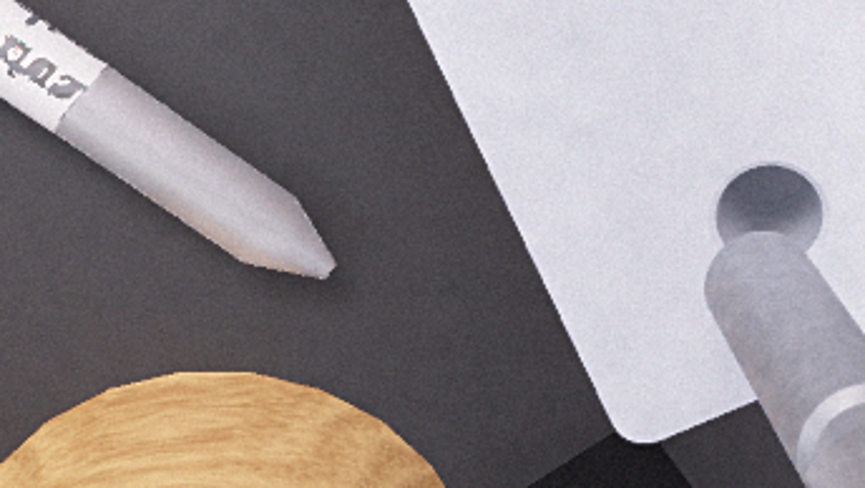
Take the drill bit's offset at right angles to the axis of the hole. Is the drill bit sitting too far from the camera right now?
Yes
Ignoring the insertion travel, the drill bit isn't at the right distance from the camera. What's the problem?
It's too far from the camera.
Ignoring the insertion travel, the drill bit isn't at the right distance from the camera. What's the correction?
Bring it closer to the camera.
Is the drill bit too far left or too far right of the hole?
left
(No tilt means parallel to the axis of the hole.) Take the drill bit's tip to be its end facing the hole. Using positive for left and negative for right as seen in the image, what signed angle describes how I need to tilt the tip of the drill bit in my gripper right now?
-11°
